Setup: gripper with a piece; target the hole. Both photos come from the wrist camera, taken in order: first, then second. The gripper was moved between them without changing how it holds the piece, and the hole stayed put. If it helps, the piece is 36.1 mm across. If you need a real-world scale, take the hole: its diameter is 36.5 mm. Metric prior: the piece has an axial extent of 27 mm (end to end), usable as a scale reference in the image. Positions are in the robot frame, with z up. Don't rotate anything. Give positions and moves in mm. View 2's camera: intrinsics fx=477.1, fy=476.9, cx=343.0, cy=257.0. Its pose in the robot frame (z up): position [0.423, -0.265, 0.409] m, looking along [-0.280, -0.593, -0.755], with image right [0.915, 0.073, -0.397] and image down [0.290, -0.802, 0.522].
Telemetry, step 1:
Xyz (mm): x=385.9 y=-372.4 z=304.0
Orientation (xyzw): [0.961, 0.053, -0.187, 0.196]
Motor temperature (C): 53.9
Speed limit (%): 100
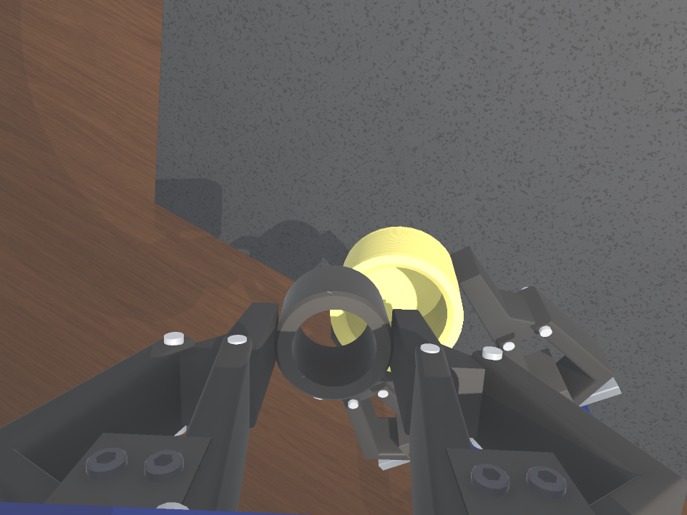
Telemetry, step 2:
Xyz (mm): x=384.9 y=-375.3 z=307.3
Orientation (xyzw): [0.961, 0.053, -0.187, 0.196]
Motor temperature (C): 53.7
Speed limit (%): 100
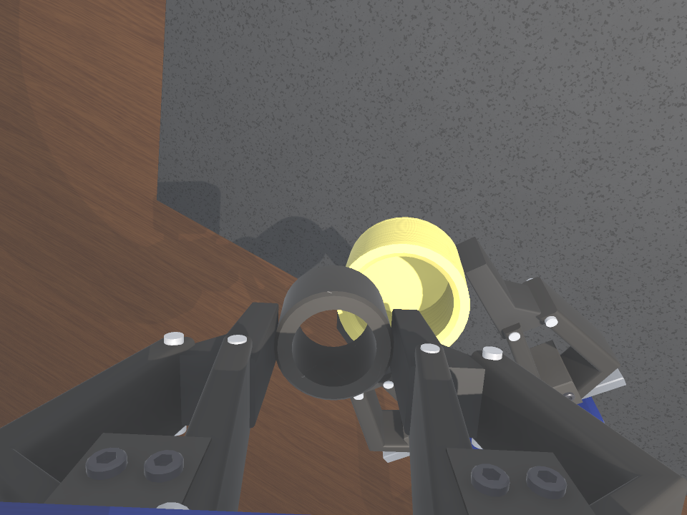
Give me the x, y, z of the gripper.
x=384.9 y=-375.3 z=307.3
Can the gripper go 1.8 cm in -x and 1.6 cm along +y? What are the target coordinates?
x=366.9 y=-359.3 z=307.3
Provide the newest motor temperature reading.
53.7 C
